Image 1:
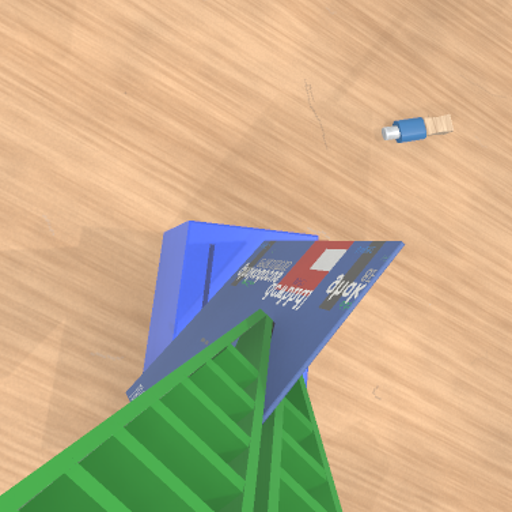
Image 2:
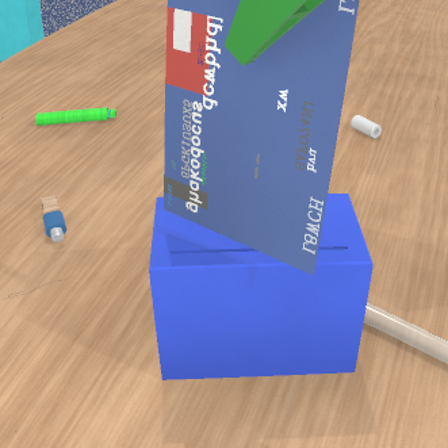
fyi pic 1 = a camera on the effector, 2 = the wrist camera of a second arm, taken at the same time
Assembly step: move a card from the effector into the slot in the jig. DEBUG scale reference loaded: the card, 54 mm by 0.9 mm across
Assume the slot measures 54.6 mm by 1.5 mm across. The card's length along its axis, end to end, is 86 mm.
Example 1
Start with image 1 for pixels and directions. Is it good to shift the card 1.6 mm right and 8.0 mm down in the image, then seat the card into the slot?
Not yet. Tilt the card's back end 3.8° up in the image, pivoting on its leading end. Twist it 37.5° counterclockwise, as seen from its back end. Then make that move, and slide it straight in.
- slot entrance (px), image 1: [200, 341]
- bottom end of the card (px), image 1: [200, 312]
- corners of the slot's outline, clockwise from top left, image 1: [209, 246], [214, 247], [190, 444], [184, 444]
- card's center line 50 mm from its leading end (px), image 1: [247, 336]
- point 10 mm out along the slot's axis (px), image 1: [207, 343]
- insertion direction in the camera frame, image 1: [-0.40, 0.25, 0.88]
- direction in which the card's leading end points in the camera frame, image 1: [-0.40, 0.18, 0.90]
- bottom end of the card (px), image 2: [234, 239]
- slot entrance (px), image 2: [259, 249]
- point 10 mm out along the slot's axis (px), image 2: [260, 222]
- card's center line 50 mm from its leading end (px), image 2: [247, 81]
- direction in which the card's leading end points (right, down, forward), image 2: [-0.09, 0.73, 0.68]
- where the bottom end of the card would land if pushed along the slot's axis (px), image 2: [234, 254]
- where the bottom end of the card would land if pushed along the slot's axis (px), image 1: [196, 312]
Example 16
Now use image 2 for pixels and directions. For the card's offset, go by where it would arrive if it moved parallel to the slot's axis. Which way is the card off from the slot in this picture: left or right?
left
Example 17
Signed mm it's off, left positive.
7.7 mm
